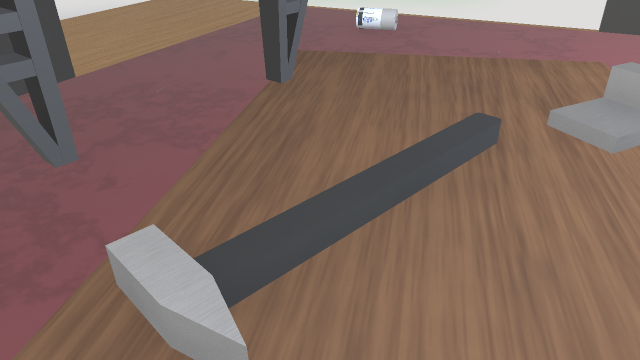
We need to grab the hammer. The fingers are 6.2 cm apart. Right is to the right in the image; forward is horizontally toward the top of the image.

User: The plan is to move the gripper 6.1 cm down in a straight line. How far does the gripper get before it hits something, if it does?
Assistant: All the way
